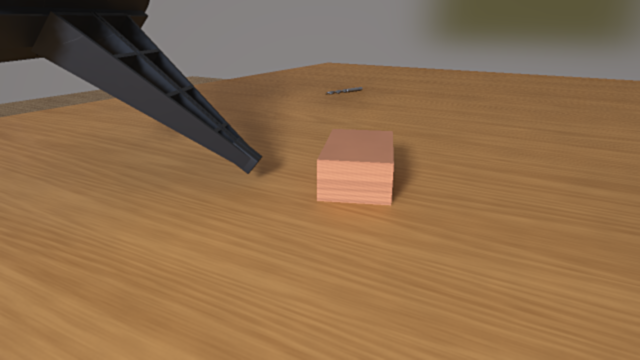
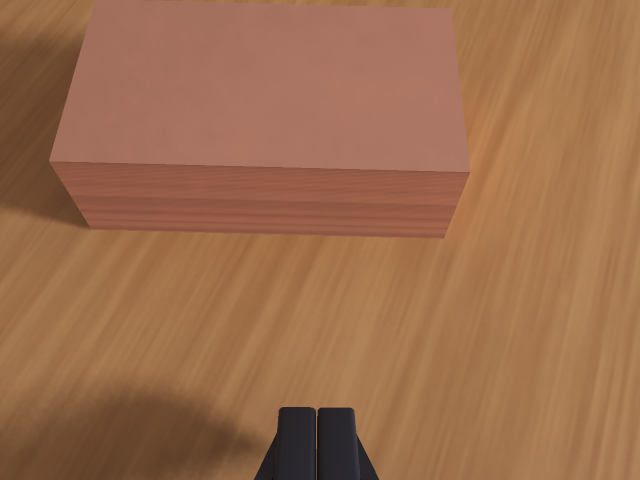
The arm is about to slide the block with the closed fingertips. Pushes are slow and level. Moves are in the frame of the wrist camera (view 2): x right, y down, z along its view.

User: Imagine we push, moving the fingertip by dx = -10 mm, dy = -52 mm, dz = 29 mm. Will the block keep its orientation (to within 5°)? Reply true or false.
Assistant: true
